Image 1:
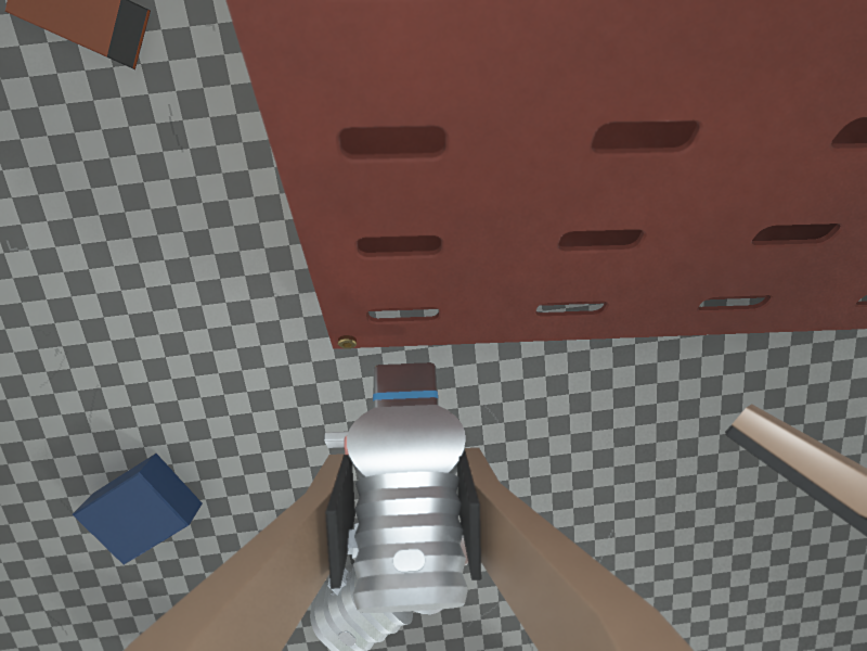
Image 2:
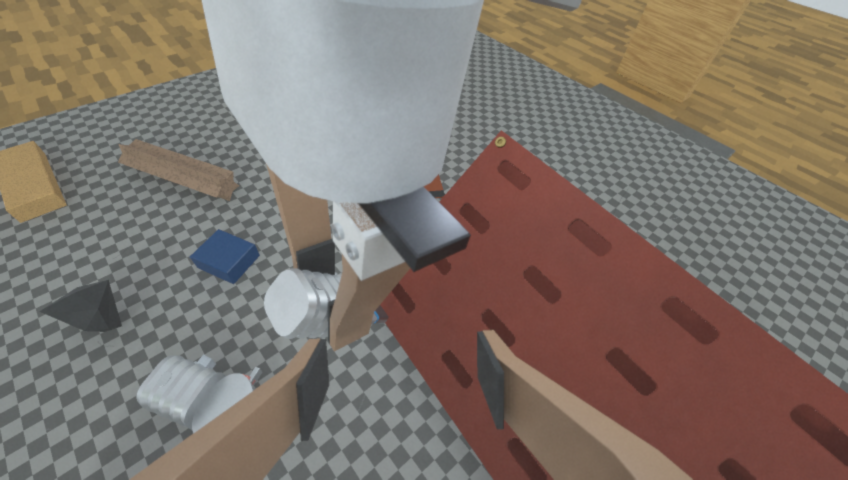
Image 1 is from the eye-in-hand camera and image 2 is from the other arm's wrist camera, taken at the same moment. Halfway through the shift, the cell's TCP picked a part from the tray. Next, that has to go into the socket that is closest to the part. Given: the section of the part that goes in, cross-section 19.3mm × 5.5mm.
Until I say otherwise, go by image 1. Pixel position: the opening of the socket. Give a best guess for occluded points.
(403, 315)
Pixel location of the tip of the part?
(404, 367)
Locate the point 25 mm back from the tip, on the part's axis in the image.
(407, 445)
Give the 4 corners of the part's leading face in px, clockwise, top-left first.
(374, 364), (434, 362), (434, 370), (375, 372)
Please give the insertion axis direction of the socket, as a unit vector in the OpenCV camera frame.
[-0.05, -0.85, 0.53]
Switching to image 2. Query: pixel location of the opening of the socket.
(401, 297)
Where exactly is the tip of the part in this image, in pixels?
(377, 308)
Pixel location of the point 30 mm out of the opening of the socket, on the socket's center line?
(370, 293)
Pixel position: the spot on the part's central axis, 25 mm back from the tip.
(348, 306)
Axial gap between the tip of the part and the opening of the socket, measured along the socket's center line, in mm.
12.1 mm
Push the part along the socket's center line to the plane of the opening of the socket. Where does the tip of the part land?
(390, 309)
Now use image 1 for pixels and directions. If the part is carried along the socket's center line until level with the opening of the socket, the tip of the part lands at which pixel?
(404, 334)
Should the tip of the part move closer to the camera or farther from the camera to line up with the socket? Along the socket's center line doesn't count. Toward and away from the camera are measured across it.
Closer
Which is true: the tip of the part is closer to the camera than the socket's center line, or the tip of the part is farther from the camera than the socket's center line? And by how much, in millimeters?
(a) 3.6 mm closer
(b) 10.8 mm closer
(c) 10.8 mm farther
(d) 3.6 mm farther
c
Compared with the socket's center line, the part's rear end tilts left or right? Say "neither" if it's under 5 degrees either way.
neither
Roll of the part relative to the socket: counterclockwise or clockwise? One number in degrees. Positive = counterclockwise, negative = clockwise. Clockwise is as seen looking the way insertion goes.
0.0
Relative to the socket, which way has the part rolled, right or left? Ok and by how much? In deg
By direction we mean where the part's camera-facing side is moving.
0.0 degrees
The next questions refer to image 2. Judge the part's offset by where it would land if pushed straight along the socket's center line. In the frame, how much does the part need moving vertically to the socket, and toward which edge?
7.8 mm, toward the top edge
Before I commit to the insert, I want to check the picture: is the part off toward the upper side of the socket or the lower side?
It's off toward the lower side in the picture.
